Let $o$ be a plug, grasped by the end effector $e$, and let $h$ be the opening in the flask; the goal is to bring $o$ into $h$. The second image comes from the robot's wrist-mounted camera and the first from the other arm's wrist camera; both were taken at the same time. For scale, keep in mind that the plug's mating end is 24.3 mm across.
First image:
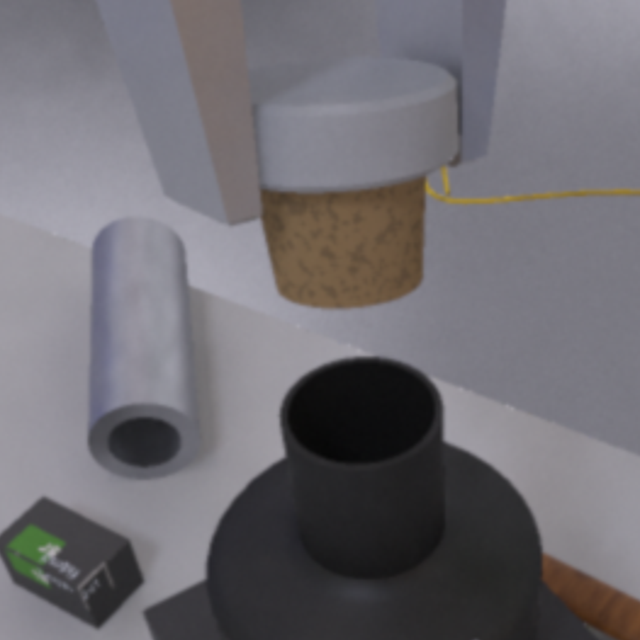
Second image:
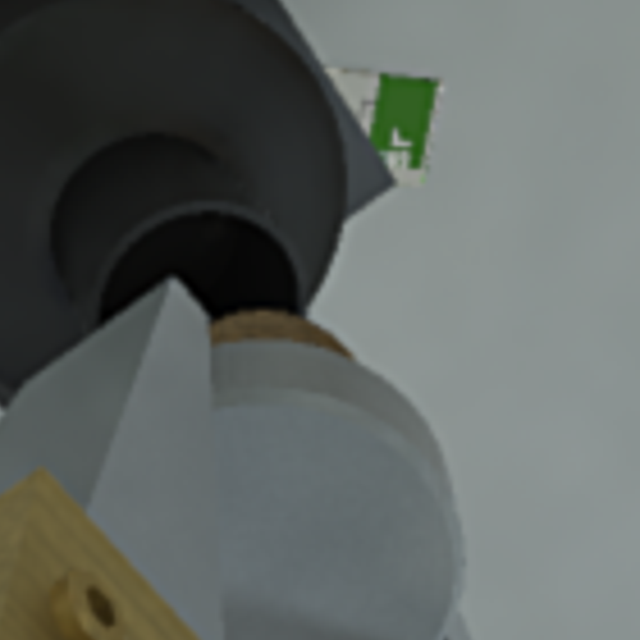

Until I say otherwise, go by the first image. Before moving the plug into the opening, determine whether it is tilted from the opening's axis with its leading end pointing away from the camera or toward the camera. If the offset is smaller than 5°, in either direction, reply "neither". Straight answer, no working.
Toward
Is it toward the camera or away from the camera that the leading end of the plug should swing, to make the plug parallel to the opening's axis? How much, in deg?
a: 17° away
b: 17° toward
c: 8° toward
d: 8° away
a
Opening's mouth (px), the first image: [361, 410]
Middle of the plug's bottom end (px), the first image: [350, 280]
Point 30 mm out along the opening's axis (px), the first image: [347, 264]
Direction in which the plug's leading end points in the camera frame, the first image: [0.03, 0.86, 0.51]
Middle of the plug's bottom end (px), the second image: [264, 408]
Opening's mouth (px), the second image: [200, 309]
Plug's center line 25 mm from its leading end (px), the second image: [264, 547]
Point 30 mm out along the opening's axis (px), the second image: [274, 423]
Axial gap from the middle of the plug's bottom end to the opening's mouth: 26.9 mm
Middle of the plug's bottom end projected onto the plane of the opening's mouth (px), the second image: [199, 308]
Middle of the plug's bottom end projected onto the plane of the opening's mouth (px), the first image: [362, 409]
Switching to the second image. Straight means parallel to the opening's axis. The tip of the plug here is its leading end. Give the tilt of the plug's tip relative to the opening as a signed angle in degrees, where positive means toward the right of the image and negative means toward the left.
+17°
